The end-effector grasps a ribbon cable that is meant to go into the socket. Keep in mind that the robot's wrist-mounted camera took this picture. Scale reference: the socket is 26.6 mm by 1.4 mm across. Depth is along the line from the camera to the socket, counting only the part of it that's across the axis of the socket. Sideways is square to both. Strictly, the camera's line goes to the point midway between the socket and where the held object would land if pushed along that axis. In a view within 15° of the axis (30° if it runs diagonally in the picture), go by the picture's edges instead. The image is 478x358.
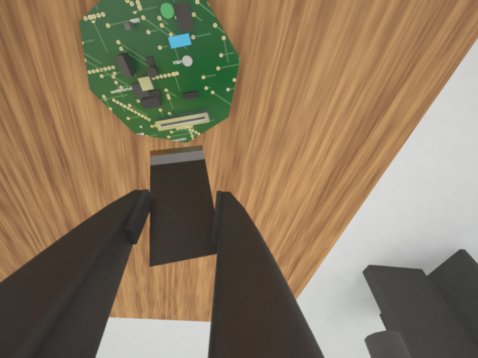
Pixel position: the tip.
(176, 148)
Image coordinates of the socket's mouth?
(182, 121)
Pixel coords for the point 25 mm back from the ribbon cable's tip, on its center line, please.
(180, 186)
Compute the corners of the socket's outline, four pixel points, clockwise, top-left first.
(160, 124), (204, 116), (205, 119), (160, 126)
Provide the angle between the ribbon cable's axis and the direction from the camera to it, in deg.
43
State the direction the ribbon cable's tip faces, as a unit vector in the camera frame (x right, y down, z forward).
[-0.22, -0.76, 0.61]
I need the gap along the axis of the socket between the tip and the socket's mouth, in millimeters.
25.3
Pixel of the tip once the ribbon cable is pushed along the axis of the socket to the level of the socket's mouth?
(184, 125)
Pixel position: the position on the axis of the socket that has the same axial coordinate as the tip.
(174, 143)
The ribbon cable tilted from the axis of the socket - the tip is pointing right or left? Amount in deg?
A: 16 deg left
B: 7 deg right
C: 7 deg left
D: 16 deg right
A
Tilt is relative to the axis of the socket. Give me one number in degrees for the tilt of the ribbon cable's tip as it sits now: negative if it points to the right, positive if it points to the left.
+16°
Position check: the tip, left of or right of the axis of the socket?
right
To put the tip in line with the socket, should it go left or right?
left
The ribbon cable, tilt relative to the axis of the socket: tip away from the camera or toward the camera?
toward
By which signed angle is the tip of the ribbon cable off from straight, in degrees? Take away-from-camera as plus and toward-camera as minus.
-7°
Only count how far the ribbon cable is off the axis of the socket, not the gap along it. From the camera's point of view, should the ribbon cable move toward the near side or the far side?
Toward the near side.
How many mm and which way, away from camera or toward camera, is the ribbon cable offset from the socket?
2.0 mm away from the camera.
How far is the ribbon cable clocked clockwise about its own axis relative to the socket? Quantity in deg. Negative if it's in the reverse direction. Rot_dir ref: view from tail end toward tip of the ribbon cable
12
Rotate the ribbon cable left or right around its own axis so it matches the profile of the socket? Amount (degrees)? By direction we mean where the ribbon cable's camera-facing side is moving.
12 deg left
